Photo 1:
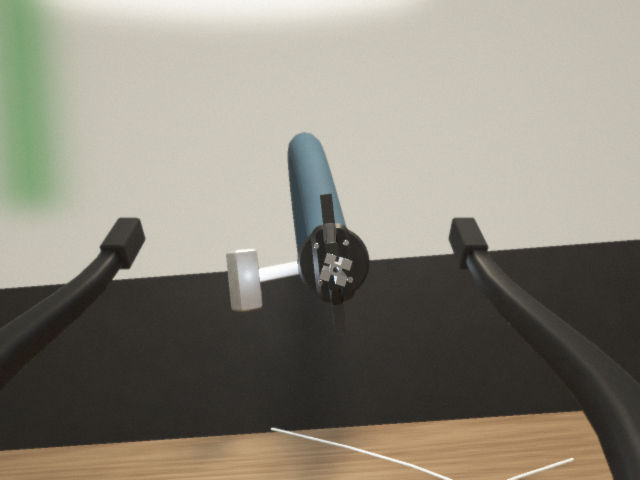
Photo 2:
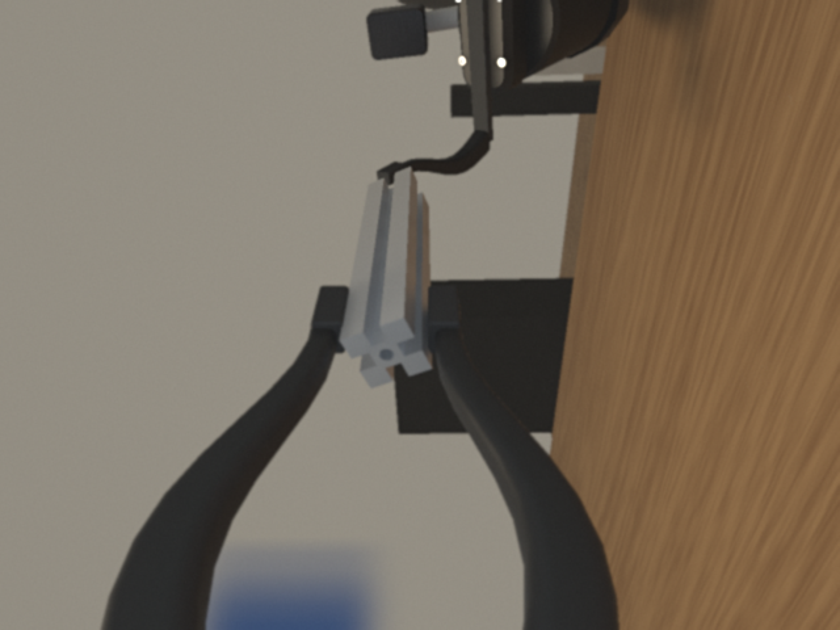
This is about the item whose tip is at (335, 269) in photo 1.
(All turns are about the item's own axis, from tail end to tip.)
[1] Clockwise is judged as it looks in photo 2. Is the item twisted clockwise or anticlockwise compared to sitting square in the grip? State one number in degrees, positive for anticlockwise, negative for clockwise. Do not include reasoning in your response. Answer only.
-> 23
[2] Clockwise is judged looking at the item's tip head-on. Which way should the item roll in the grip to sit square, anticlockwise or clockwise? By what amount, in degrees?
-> anticlockwise, 23°
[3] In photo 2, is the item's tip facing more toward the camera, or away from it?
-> away
